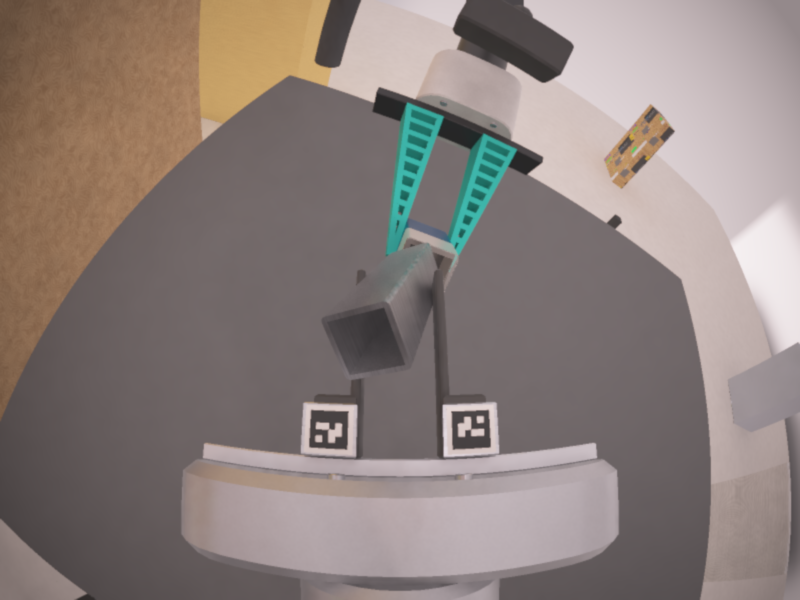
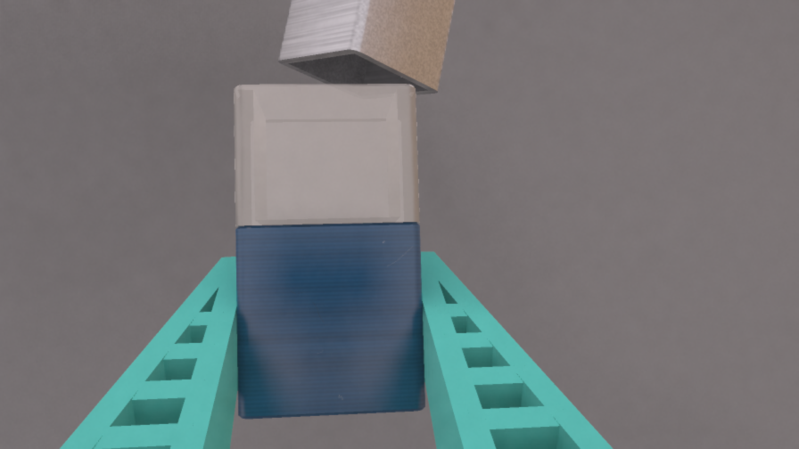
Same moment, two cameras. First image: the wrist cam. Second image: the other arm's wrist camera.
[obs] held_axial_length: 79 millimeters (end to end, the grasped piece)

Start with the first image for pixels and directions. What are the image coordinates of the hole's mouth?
(423, 271)
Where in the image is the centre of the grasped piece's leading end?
(415, 267)
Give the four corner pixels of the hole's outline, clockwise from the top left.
(411, 243), (453, 259), (435, 298), (394, 284)
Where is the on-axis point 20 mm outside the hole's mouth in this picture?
(426, 287)
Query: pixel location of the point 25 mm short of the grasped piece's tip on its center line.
(405, 283)
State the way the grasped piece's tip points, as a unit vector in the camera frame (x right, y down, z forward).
[0.21, -0.34, 0.92]
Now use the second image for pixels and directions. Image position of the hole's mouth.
(326, 105)
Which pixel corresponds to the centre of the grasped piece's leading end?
(357, 76)
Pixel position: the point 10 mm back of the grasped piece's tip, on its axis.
(369, 19)
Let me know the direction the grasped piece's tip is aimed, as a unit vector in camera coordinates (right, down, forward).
[-0.19, 0.98, -0.10]
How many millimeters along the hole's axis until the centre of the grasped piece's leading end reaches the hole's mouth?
4.3 mm
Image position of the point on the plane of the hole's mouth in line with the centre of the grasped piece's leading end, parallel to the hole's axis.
(358, 102)
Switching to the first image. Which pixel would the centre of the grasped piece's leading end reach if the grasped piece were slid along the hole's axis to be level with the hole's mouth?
(414, 264)
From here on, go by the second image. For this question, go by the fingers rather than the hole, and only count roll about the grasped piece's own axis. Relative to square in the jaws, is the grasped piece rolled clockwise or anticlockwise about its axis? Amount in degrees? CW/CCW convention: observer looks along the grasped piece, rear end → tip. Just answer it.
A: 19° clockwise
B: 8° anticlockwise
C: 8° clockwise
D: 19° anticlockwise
D
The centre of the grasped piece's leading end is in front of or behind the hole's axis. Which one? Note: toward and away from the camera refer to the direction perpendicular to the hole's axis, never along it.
In front
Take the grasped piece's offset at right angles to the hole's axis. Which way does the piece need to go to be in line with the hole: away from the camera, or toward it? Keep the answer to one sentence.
It needs to go away from the camera.
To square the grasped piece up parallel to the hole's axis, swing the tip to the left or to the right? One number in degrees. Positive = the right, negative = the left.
+13
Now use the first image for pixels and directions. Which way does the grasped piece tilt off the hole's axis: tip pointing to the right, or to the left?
Right
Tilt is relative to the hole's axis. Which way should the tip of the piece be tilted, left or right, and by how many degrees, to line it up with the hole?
Left, 11 degrees
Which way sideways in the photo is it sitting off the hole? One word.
left
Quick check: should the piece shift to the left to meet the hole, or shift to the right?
It should shift to the right.
